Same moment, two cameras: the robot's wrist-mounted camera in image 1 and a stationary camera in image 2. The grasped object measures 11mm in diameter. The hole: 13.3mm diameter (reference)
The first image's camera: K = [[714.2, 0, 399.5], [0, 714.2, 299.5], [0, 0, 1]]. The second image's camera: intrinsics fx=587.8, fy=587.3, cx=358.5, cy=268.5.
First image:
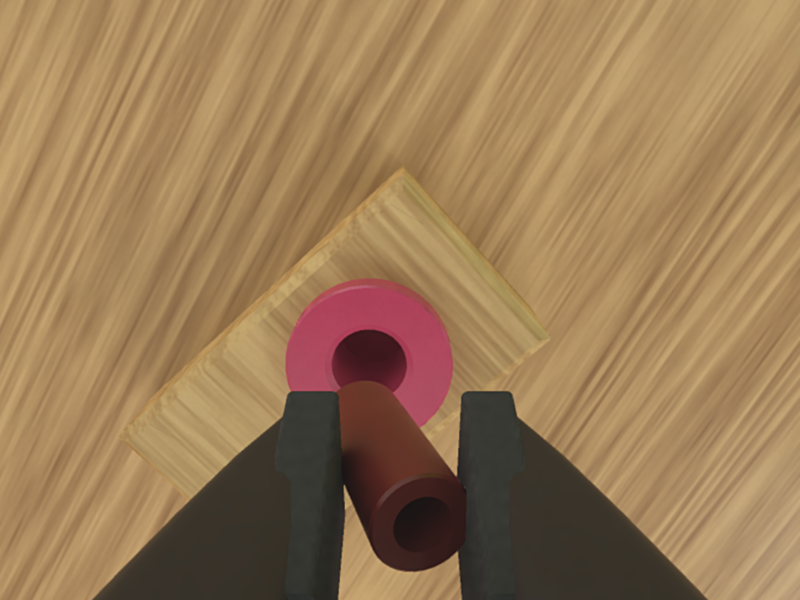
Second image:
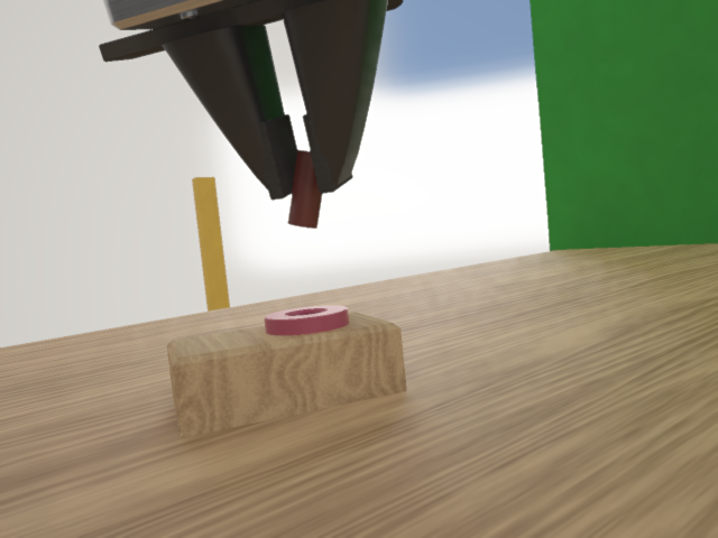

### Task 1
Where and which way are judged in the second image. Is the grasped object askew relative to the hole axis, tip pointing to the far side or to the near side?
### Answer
far side
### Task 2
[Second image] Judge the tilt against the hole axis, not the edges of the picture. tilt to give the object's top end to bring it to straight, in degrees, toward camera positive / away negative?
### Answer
-8°
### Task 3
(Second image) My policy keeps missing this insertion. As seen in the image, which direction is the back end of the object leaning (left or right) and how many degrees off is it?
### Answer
Right, 15 degrees
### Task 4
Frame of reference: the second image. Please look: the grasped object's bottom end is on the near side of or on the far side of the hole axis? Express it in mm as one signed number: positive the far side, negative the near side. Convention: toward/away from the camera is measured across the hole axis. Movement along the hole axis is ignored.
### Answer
3.1
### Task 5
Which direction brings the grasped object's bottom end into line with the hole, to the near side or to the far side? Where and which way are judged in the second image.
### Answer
near side
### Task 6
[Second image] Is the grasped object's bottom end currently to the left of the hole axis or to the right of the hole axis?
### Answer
right
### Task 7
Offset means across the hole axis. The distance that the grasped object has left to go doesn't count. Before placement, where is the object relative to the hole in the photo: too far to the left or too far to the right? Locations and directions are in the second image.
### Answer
It's too far to the right.
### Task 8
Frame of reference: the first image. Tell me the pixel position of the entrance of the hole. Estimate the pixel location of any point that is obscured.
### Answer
[369, 367]
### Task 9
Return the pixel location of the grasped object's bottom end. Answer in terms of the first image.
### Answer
[361, 419]
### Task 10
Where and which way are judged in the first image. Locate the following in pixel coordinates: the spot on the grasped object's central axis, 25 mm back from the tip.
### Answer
[419, 518]
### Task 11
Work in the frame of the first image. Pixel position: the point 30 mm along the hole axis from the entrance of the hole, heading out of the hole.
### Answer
[359, 444]
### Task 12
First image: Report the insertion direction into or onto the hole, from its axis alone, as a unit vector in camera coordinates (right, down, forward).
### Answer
[0.00, -0.25, 0.97]
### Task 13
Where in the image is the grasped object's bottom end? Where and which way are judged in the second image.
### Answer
[302, 226]
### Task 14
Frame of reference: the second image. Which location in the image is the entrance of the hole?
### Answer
[306, 311]
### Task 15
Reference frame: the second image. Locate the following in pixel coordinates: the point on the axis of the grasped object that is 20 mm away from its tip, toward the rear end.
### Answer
[311, 169]
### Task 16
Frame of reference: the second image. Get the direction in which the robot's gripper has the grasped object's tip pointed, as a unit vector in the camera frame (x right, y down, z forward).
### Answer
[-0.16, 0.97, 0.17]
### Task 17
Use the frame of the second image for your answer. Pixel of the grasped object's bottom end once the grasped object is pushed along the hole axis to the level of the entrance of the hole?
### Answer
[311, 310]
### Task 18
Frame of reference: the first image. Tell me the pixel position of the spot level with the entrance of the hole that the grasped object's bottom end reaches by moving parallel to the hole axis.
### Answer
[370, 347]
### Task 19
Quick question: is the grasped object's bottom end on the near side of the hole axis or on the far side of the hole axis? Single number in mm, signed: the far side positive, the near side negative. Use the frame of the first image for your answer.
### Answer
-3.7
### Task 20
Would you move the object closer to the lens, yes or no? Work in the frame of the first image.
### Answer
No
